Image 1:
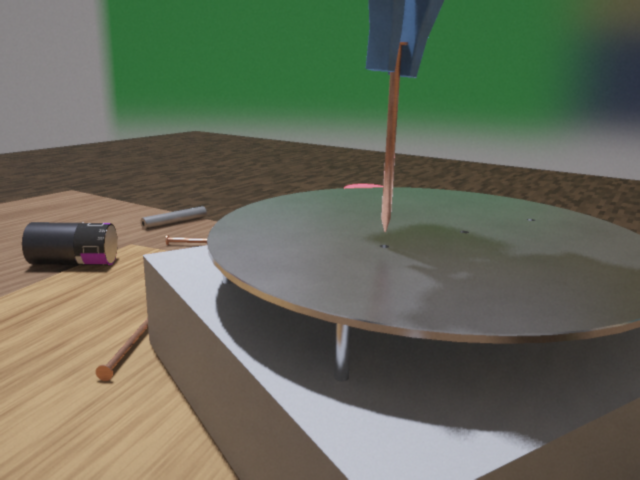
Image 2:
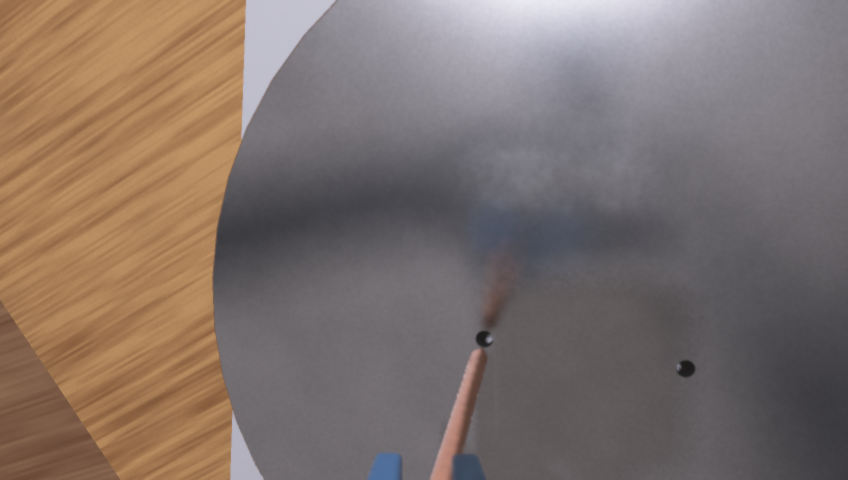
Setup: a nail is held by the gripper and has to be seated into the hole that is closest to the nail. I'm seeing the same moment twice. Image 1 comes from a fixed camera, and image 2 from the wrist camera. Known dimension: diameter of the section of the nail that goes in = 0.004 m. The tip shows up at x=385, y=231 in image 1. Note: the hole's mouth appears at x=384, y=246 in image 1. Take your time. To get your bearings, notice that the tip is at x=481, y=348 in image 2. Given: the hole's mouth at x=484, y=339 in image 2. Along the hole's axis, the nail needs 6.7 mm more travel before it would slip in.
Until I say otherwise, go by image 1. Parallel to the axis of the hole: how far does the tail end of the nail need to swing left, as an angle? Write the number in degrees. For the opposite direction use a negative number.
0

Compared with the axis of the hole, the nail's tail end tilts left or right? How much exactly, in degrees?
0°

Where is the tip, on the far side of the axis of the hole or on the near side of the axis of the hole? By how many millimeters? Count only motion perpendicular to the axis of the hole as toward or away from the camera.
0 mm

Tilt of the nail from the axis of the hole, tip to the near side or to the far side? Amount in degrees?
0°

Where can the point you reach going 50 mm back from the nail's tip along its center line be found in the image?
x=392, y=113

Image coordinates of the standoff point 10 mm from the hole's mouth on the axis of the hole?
x=385, y=224

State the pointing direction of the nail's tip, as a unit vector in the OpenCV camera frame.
[-0.02, 0.95, 0.30]

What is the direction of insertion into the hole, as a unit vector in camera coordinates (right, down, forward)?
[-0.02, 0.95, 0.30]

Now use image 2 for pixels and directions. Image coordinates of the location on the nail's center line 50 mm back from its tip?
x=452, y=448

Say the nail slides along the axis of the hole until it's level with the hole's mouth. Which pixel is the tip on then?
x=484, y=338

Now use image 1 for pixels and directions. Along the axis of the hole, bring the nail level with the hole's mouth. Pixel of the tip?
x=384, y=246
